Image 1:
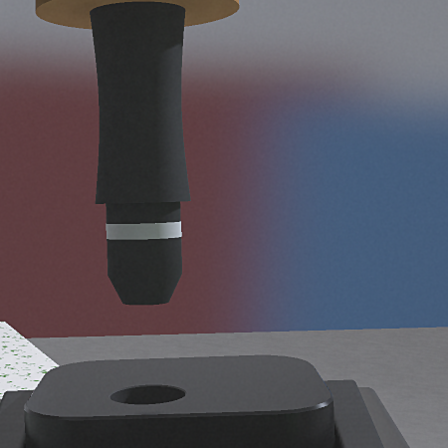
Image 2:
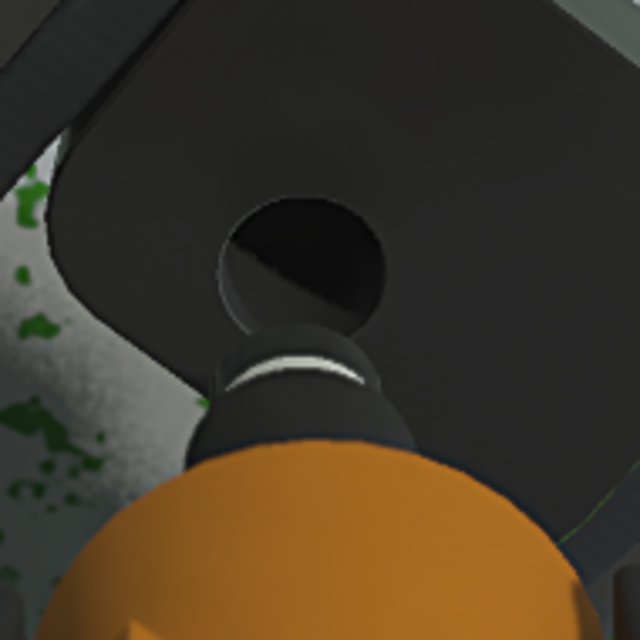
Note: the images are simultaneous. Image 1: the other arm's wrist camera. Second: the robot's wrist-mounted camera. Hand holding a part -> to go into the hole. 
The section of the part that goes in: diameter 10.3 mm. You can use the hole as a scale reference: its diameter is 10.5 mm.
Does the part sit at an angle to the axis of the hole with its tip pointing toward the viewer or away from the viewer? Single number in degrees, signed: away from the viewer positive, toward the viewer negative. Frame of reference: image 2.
1

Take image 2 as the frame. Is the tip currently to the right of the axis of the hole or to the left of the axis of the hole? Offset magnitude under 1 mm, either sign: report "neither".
neither

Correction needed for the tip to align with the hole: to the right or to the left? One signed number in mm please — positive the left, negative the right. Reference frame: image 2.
-1

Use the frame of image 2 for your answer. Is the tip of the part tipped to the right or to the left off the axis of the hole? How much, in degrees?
left, 2°

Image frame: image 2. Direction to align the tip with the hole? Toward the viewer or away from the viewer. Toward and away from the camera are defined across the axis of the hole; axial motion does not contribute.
toward

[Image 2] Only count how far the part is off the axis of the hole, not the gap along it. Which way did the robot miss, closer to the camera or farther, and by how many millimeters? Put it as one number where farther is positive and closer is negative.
+1 mm

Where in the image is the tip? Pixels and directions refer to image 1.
(145, 302)

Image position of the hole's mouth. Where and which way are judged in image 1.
(147, 394)

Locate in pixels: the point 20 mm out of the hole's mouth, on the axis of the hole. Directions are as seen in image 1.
(141, 251)

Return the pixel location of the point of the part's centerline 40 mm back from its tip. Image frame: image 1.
(137, 10)

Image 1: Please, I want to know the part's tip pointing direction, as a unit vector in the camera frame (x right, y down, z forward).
[0.03, 1.00, 0.00]

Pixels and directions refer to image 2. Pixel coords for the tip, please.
(293, 378)

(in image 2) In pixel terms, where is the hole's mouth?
(303, 274)

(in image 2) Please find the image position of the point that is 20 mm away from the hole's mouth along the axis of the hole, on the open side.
(304, 407)

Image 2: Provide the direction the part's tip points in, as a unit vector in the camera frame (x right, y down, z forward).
[0.00, -0.26, 0.97]

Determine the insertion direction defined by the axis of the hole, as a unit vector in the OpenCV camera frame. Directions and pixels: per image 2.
[0.03, -0.27, 0.96]

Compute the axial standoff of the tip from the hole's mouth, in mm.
13 mm

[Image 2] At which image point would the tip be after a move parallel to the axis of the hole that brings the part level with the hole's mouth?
(293, 294)

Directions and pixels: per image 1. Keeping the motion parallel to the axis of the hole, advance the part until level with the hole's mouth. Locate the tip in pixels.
(149, 396)
